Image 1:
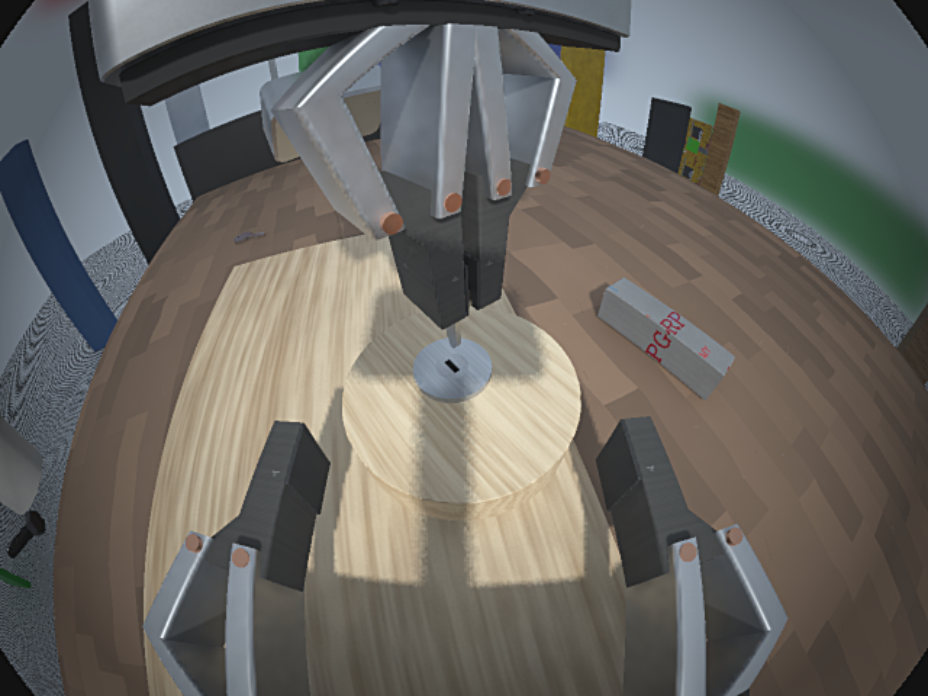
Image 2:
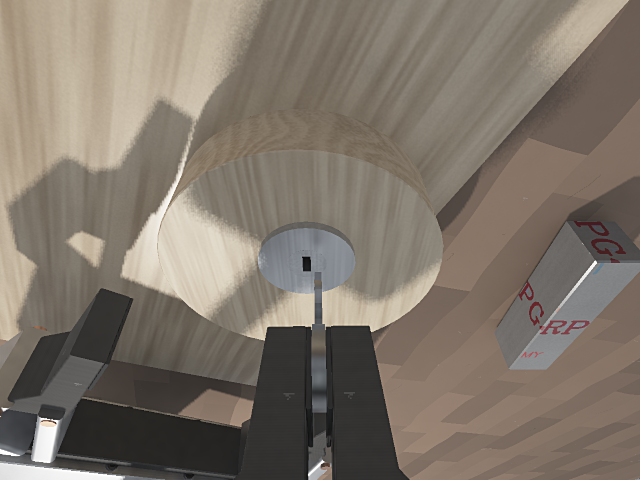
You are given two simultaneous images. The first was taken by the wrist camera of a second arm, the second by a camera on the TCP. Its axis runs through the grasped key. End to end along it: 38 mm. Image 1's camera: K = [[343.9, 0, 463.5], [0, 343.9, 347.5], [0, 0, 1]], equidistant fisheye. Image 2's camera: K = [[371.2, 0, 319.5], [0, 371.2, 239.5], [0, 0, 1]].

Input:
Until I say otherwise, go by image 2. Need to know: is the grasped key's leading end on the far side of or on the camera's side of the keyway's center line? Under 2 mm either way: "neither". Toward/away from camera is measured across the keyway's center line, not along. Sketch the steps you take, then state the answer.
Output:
Image 2: tip at (317, 274), keyway at (306, 263)
Image 1: tip at (454, 345), keyway at (452, 366)
Let g be the gap along the axis, d the offset away from image 2's camera, and s the offset to the right in image 2
s ≈ 3.4 mm
In image 2 it looks 3.0 mm out along the axis: 0.74 g + 0.67 d - 0.01 s = 3.0
In image 1 it looks 7.5 mm out along the axis: 0.64 g - 0.66 d + 0.4 s = 7.5
Solving: g = 6.7 mm, d = -2.8 mm
Answer: Camera's side
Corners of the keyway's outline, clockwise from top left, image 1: (444, 362), (449, 358), (460, 369), (454, 373)
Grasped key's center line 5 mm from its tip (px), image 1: (453, 336)
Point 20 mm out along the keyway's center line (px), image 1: (448, 328)
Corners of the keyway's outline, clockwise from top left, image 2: (302, 256), (310, 256), (311, 271), (302, 271)
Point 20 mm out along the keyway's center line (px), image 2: (305, 318)
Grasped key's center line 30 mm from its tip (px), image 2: (319, 371)
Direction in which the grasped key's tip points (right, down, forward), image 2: [-0.01, -0.70, 0.72]
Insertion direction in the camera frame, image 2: [-0.01, -0.70, 0.72]
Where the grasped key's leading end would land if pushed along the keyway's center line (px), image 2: (317, 257)
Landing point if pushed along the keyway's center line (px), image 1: (455, 357)
